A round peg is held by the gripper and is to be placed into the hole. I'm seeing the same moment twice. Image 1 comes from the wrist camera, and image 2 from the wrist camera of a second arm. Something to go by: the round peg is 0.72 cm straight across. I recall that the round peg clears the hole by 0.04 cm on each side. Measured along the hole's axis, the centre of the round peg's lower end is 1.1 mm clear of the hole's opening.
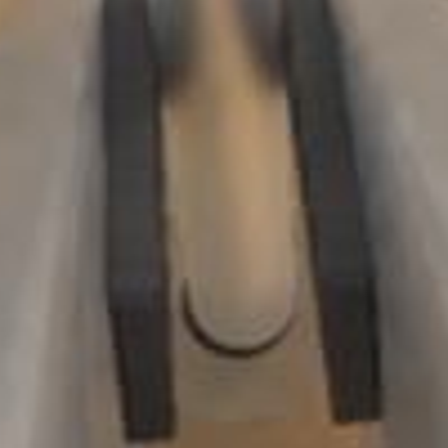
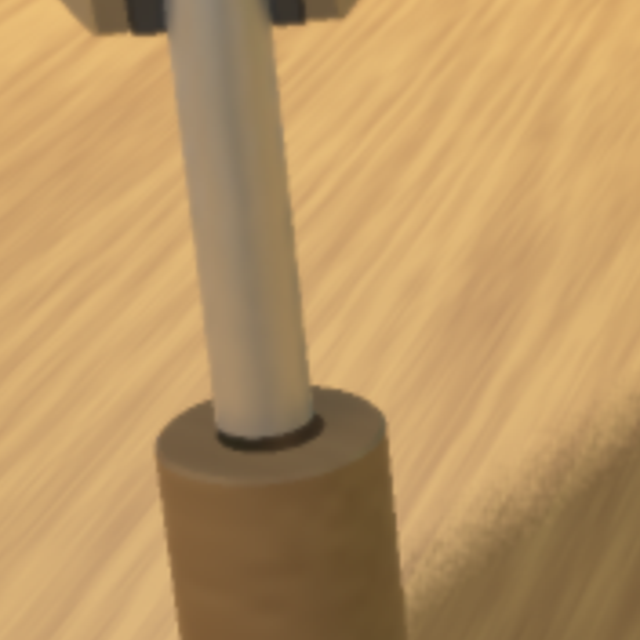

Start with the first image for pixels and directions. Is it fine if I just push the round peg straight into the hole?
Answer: Yes. It's lined up and straight, so slide it straight in.
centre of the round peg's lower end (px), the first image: (242, 296)
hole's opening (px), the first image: (238, 301)
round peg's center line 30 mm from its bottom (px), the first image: (222, 86)
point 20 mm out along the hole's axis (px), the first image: (225, 171)
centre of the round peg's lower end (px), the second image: (264, 416)
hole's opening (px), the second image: (270, 429)
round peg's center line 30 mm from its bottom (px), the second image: (219, 28)
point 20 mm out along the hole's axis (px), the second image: (241, 177)
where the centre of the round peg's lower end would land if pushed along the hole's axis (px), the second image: (266, 429)
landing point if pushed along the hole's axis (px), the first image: (243, 302)
